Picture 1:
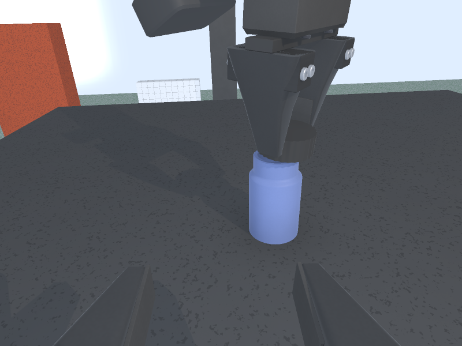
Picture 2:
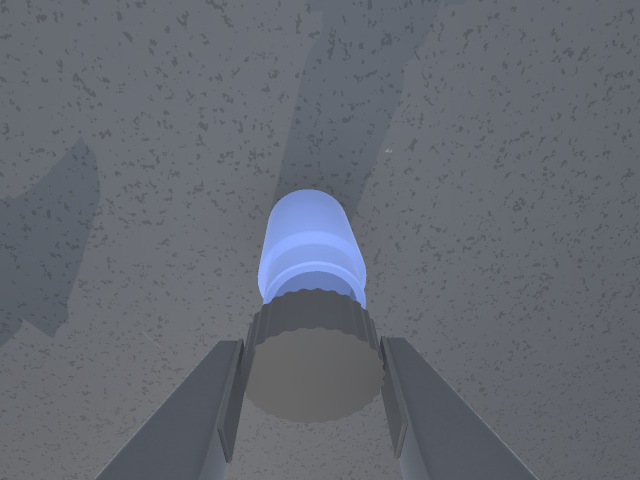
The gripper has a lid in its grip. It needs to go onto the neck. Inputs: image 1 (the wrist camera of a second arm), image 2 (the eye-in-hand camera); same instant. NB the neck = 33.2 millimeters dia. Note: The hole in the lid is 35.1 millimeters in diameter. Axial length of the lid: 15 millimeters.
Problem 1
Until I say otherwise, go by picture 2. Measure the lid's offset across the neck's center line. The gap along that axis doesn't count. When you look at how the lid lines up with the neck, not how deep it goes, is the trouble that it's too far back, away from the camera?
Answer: Yes
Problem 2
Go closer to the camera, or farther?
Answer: Closer.
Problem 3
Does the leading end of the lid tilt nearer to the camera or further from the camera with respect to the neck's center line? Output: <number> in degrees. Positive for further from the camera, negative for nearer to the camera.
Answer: -5
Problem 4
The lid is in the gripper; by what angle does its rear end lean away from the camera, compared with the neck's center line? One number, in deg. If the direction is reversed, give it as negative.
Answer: 5
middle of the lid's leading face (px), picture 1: (284, 149)
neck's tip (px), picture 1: (276, 154)
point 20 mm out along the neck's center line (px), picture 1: (277, 127)
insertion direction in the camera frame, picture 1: [0.03, 0.90, 0.44]
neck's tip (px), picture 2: (315, 307)
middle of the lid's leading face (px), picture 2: (312, 338)
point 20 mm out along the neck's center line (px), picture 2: (319, 353)
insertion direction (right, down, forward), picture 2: [-0.07, -0.42, 0.90]
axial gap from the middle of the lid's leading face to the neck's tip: 5.9 mm
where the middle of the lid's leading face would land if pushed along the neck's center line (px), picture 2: (311, 325)
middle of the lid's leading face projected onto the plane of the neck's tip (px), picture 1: (284, 156)
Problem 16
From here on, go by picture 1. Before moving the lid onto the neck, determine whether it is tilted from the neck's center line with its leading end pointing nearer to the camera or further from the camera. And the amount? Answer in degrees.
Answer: further, 4 degrees
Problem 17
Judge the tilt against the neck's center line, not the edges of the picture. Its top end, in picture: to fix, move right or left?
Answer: left
